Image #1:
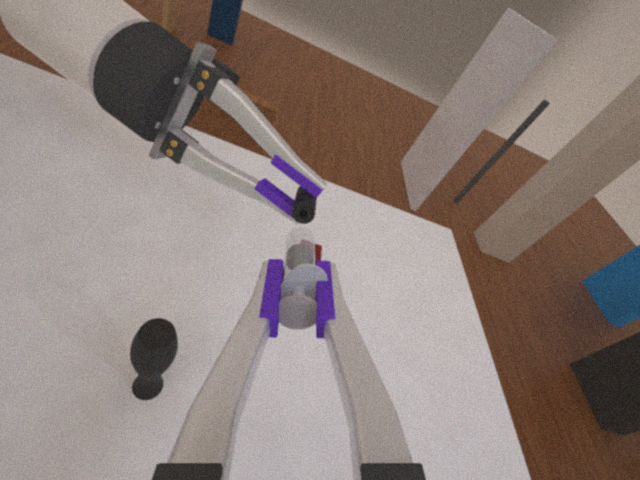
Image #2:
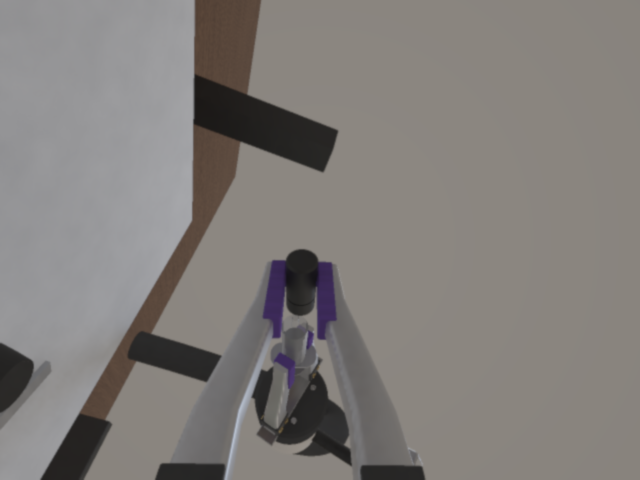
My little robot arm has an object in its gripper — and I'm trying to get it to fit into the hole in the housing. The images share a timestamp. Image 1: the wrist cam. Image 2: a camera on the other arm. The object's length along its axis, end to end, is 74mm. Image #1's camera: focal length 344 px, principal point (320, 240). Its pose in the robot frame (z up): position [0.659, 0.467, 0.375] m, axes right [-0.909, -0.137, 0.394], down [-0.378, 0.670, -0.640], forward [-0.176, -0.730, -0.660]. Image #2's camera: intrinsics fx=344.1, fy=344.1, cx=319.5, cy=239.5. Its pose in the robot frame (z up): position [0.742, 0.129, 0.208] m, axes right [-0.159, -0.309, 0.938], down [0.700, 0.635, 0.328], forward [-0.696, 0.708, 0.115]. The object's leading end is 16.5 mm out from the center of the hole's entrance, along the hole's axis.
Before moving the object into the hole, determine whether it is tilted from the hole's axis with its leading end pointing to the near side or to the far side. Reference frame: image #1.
Near side
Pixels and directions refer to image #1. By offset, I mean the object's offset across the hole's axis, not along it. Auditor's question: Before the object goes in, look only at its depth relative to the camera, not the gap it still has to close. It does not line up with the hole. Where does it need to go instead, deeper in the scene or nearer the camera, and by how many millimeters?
Nearer the camera, 3 mm
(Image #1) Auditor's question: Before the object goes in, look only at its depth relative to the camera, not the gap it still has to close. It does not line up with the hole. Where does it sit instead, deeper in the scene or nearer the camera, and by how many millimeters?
Deeper in the scene, 3 mm
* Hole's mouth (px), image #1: (303, 213)
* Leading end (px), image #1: (300, 228)
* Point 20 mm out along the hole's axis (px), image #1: (300, 227)
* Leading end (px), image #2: (295, 317)
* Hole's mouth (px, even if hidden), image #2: (300, 304)
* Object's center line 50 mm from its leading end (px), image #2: (293, 350)
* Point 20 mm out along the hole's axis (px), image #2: (299, 322)
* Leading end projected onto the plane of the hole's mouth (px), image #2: (295, 302)
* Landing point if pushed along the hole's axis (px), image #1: (302, 217)
